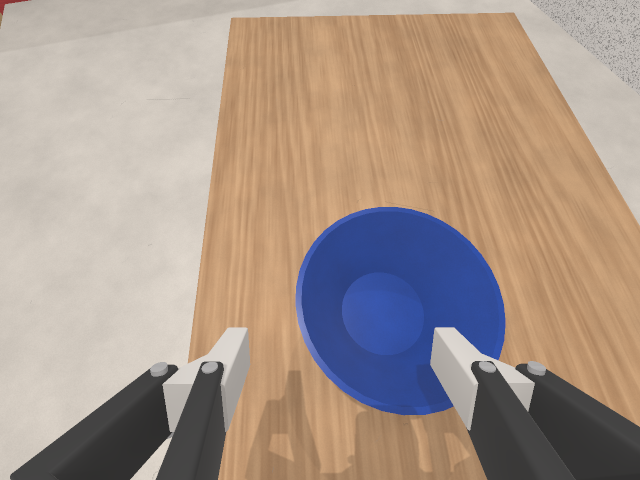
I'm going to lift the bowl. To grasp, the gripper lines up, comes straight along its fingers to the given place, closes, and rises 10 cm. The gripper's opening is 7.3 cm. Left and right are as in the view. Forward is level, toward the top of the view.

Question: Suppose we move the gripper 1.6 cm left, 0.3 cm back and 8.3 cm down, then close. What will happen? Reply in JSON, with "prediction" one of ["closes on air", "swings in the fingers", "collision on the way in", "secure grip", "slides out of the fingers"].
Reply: {"prediction": "collision on the way in"}

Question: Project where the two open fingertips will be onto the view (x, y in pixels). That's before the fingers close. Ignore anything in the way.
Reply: [251, 363] and [363, 363]

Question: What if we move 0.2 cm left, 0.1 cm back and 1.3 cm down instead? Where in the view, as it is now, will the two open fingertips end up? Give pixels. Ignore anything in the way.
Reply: [250, 351] and [416, 351]

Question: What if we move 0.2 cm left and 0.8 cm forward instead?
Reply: [245, 325] and [423, 325]

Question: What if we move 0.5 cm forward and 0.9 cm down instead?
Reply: [254, 337] and [423, 337]

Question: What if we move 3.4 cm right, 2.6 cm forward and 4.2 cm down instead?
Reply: [329, 305] and [457, 305]

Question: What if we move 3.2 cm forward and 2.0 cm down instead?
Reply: [264, 284] and [407, 284]

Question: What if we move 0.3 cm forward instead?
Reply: [249, 340] and [431, 339]

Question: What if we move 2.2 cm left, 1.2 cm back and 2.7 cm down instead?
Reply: [210, 381] and [367, 380]
